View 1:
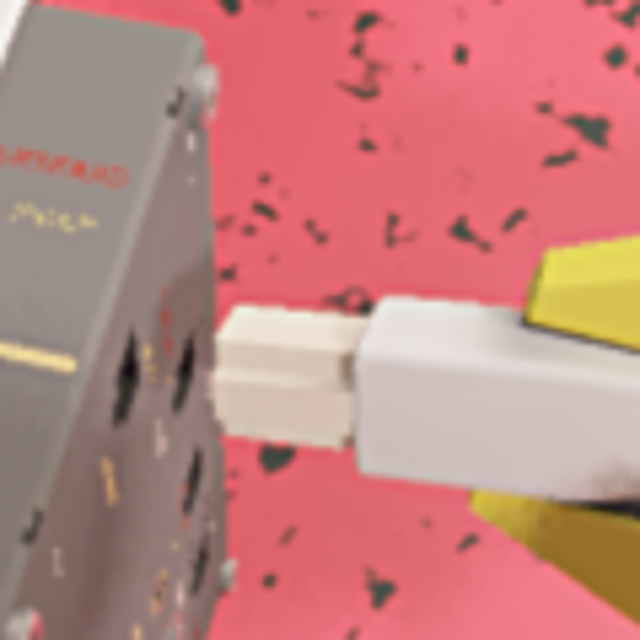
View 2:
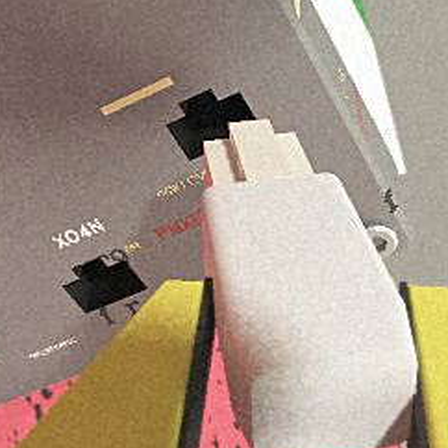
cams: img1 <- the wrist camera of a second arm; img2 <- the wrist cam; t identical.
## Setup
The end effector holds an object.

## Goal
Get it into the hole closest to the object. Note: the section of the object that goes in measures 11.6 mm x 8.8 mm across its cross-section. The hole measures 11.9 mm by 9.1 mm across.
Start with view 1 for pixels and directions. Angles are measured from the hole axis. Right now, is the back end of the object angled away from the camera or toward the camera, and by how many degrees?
Toward the camera, 10 degrees
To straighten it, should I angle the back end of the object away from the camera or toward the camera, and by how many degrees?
Away from the camera, 10 degrees
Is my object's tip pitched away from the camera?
Yes.
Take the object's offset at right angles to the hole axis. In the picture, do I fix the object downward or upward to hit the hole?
Fix it downward in the picture.
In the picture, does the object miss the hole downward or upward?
It misses upward in the picture.
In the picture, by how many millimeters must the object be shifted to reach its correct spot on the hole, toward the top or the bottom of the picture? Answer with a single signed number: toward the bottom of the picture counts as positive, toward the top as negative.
+3.1 mm
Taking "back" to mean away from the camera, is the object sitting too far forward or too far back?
too far forward
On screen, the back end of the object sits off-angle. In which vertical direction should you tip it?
Down
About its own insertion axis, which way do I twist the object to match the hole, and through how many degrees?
Counterclockwise, through 26 degrees.
